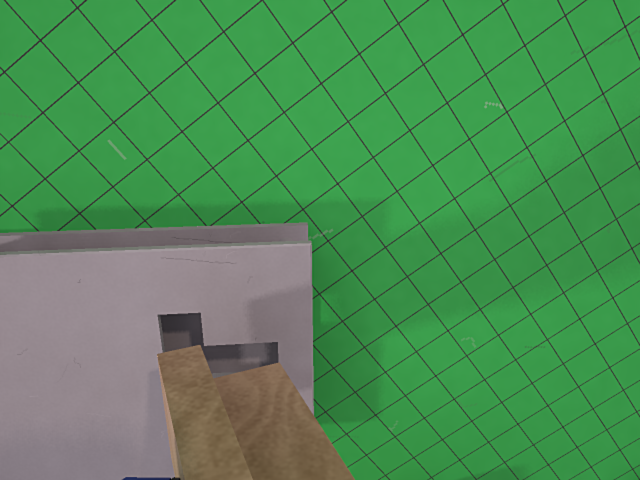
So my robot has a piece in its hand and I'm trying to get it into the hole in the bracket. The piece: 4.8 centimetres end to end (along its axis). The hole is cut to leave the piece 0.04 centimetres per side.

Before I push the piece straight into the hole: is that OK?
No. Tilt the piece's rear end 17° to the left and 6° further from the camera, pivoting on its tip. Move the piece 1.7 mm to the left and 1.4 mm nearer to the camera. Then slide it straight in.
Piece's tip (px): (224, 392)
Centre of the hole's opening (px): (221, 361)
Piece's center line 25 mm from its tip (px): (255, 467)
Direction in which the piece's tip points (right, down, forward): [-0.39, -0.29, 0.88]
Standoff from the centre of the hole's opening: 9.6 mm
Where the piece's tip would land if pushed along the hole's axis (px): (228, 367)
